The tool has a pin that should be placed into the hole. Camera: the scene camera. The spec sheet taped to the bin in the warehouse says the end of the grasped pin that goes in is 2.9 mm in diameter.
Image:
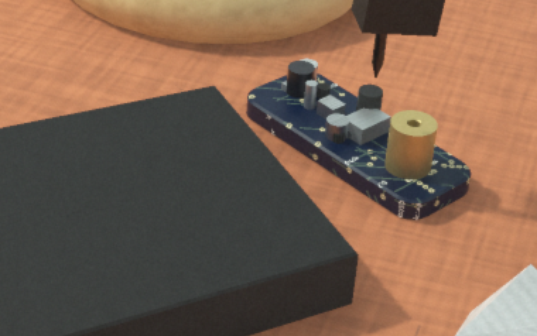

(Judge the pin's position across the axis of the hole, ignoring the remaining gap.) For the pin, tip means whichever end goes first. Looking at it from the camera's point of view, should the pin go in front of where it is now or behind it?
behind
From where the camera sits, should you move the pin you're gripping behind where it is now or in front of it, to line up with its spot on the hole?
Behind
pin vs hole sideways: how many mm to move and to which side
10.9 mm, right
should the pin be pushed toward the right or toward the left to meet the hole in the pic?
toward the right
